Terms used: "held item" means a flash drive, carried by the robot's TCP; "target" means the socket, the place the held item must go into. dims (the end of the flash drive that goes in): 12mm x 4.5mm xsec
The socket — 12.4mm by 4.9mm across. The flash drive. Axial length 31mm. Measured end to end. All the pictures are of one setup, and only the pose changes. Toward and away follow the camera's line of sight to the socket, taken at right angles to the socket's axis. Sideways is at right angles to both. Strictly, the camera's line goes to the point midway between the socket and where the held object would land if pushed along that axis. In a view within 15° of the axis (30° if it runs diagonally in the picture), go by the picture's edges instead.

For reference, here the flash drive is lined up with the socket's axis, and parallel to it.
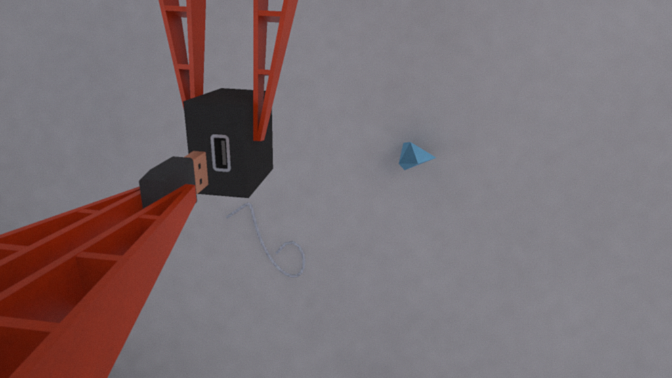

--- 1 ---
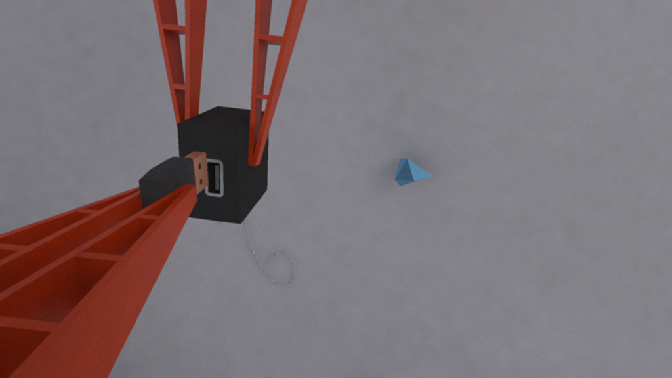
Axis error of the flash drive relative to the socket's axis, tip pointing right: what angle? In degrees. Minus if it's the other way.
0

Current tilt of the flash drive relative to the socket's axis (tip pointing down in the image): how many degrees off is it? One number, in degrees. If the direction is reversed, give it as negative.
0

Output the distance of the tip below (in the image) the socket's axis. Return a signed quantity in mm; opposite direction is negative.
-7.2

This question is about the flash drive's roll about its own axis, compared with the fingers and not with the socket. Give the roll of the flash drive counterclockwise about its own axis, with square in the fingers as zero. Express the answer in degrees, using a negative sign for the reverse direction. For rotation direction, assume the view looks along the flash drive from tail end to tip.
0

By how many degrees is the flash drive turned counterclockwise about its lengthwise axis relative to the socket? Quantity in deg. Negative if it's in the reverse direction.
+3

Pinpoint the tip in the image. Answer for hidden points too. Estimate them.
x=201, y=168

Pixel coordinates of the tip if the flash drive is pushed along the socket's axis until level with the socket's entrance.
x=212, y=159

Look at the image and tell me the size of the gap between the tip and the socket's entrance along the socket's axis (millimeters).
10.0

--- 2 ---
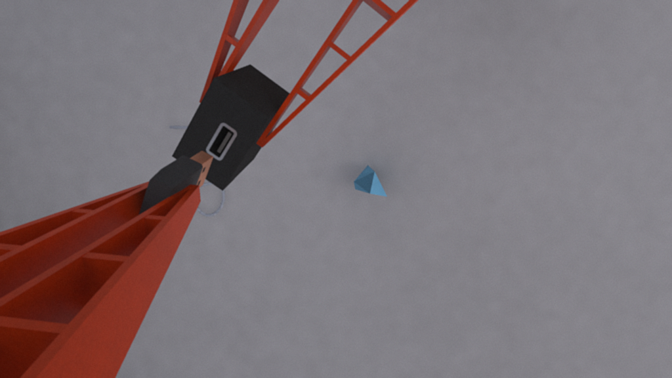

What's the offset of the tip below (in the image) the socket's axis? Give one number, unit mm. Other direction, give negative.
+3.2

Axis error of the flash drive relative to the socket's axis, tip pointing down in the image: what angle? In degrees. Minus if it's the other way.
+1

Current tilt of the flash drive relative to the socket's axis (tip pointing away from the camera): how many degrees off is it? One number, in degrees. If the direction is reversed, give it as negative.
+3

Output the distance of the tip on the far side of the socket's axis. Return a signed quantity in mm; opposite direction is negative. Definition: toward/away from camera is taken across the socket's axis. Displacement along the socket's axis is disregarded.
+3.1

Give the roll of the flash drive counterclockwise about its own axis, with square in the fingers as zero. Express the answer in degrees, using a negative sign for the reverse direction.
-23

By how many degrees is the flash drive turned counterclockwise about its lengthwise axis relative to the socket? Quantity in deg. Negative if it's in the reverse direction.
+10

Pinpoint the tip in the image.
x=202, y=168

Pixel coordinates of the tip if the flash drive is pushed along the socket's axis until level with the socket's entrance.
x=221, y=153

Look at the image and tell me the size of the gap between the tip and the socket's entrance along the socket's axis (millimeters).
16.1

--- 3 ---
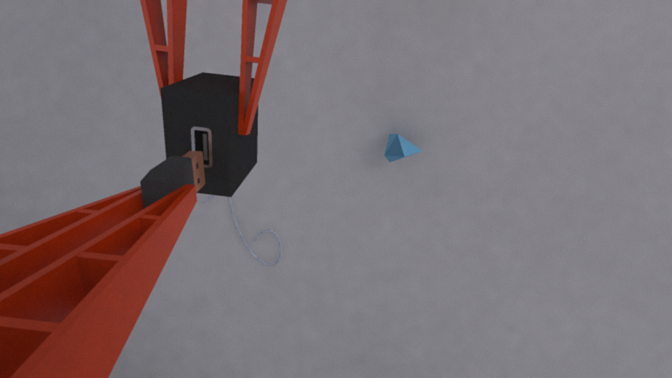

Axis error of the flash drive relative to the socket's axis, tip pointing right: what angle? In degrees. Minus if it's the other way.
-1

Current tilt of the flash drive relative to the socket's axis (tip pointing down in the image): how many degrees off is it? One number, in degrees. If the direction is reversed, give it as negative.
+2

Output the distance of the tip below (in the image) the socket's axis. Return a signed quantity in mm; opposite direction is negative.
+5.7

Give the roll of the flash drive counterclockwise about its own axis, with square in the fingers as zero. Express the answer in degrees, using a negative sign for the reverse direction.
0

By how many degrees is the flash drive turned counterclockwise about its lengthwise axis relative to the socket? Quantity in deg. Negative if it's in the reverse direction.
+4

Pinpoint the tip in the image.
x=197, y=167

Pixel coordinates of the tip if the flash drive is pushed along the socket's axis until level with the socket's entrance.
x=202, y=163

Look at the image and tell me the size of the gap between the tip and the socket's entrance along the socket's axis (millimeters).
4.6

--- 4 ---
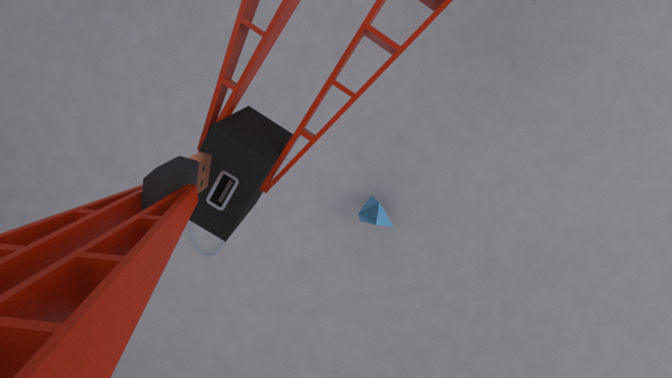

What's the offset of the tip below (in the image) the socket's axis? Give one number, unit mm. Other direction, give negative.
-9.7

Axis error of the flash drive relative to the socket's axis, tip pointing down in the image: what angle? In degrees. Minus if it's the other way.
+2

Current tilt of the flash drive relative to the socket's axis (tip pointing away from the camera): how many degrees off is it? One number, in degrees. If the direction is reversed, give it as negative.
-1

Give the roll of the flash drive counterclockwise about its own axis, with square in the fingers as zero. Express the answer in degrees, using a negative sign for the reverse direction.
-11

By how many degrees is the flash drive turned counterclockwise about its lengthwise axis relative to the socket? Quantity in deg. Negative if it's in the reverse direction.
+19

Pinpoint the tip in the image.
x=203, y=169

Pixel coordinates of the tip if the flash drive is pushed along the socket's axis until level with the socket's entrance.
x=204, y=168

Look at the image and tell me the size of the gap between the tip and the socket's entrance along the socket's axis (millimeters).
0.3

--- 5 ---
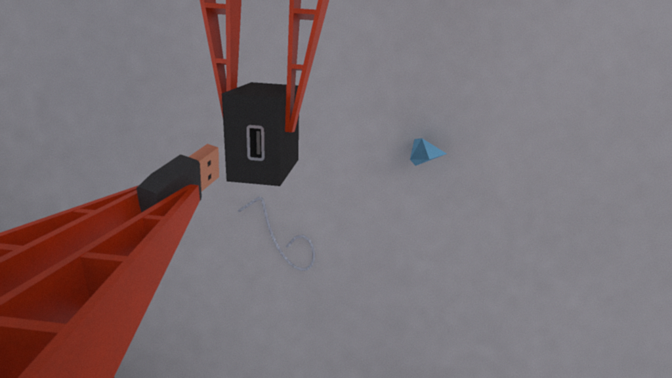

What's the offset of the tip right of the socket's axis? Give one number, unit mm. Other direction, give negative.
-5.0

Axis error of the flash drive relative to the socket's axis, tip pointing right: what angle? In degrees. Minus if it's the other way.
+13

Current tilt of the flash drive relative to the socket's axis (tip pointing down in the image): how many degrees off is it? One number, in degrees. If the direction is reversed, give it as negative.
-10

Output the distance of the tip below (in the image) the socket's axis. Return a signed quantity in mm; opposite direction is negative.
-1.9

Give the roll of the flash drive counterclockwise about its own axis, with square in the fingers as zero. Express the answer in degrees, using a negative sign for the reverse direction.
-8

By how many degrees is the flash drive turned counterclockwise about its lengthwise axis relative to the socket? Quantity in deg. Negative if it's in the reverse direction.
-8

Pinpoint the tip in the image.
x=213, y=160

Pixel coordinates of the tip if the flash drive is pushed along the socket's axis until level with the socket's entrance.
x=243, y=138

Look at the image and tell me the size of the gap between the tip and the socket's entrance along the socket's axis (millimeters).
30.7

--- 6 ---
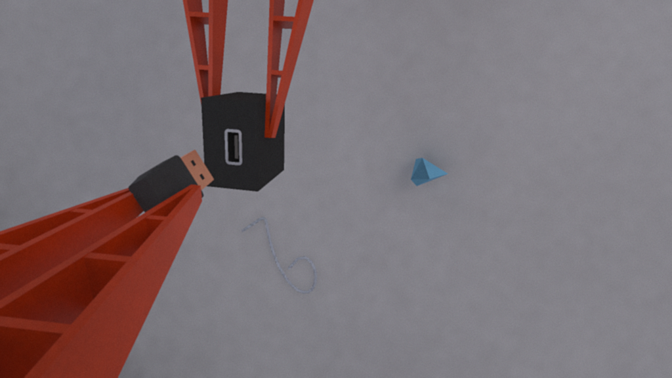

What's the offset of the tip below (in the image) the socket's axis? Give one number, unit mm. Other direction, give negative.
+1.3

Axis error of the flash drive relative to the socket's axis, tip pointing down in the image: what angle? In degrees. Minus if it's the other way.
-6

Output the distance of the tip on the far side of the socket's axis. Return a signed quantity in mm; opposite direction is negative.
+0.8

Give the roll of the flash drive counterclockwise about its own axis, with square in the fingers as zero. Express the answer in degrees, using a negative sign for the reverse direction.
+29

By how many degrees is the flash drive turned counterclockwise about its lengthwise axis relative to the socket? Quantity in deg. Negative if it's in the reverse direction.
+29

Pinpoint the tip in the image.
x=199, y=167

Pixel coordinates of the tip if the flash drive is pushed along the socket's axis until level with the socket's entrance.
x=233, y=150

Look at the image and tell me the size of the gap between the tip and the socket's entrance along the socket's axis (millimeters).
28.3

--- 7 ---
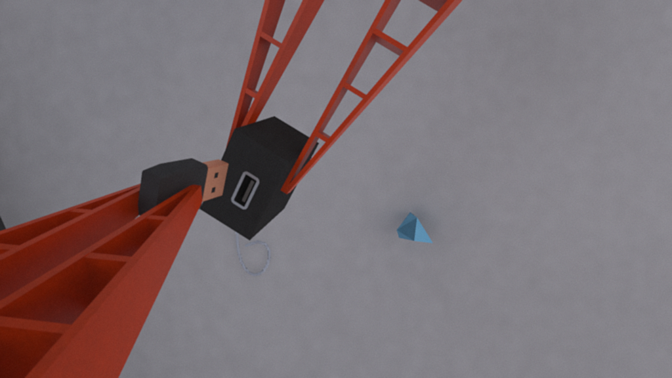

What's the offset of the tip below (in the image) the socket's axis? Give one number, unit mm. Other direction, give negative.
-8.5

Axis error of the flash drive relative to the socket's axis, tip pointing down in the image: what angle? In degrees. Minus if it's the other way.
+8

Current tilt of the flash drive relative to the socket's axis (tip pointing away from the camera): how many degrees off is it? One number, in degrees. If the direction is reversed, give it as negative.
-5

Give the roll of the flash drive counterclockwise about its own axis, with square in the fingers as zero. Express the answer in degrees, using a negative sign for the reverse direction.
-14

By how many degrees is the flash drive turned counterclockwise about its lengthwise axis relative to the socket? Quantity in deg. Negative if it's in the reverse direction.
+13

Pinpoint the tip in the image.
x=220, y=177

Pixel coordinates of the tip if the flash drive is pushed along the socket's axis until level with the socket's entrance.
x=237, y=168

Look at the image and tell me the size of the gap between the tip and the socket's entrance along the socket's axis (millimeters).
12.5
